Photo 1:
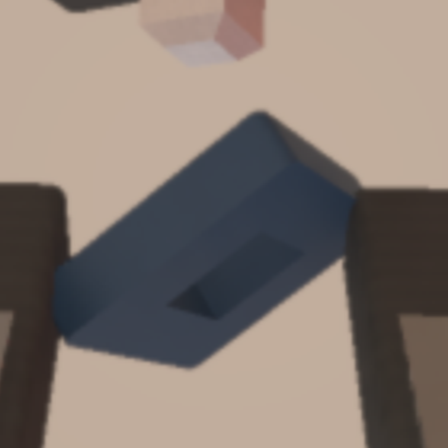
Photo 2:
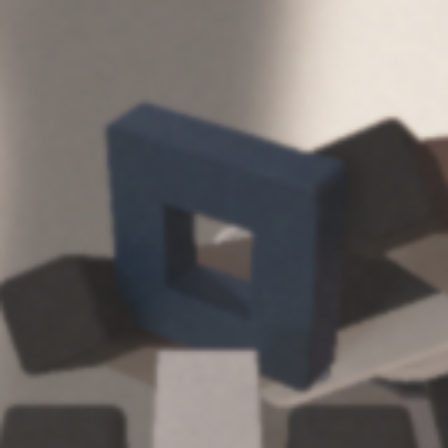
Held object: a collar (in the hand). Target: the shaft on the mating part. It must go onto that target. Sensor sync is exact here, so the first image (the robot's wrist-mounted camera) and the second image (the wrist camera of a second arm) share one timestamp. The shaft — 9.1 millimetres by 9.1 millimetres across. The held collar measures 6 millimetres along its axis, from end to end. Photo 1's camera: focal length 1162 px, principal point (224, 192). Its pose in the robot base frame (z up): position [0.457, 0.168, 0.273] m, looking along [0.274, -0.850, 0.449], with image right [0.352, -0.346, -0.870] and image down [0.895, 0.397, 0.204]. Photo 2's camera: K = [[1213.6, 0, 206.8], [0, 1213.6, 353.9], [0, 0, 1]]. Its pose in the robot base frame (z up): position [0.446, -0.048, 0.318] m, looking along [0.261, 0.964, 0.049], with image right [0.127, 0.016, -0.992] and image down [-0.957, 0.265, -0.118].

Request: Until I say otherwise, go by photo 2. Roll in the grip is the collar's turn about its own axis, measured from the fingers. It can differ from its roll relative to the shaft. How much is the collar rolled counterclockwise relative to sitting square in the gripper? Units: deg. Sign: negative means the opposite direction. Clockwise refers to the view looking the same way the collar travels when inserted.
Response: 30
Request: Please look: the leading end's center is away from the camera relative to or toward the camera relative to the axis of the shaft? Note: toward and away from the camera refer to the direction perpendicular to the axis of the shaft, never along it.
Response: toward
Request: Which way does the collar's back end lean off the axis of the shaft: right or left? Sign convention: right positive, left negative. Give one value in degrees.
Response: 34
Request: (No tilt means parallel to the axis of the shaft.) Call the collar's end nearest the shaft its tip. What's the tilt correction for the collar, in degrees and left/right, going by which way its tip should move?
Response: 34° right
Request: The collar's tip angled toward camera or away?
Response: away
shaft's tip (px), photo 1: (200, 54)
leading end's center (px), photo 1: (206, 228)
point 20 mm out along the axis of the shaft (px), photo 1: (189, 253)
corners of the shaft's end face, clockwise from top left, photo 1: (163, 47), (213, 39), (237, 60), (188, 67)
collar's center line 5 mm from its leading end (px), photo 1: (232, 269)
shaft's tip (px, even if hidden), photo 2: (207, 378)
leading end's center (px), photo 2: (207, 262)
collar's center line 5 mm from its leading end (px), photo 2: (232, 240)
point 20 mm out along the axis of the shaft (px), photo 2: (207, 272)
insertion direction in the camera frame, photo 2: [0.00, 0.57, -0.82]
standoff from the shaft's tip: 16.7 mm
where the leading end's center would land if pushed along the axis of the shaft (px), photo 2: (207, 351)
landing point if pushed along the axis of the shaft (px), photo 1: (215, 66)
